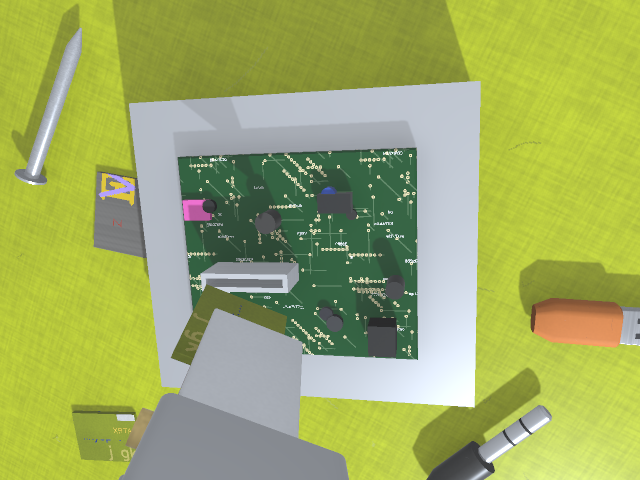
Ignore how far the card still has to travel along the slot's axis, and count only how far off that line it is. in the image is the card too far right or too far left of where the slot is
too far right

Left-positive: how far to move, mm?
5 mm

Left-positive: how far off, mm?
-5 mm

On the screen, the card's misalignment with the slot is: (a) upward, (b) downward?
(b) downward

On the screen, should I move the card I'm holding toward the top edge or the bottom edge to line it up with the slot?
top

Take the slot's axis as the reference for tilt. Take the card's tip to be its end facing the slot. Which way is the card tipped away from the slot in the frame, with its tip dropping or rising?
rising

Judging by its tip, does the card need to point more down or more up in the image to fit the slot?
down

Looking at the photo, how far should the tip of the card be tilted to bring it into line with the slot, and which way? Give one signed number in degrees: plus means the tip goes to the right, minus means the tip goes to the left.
11°

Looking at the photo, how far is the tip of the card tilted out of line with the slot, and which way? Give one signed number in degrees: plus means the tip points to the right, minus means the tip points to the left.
-11°

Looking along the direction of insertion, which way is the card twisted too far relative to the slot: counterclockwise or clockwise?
clockwise

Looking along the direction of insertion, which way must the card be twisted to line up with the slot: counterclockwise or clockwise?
counterclockwise
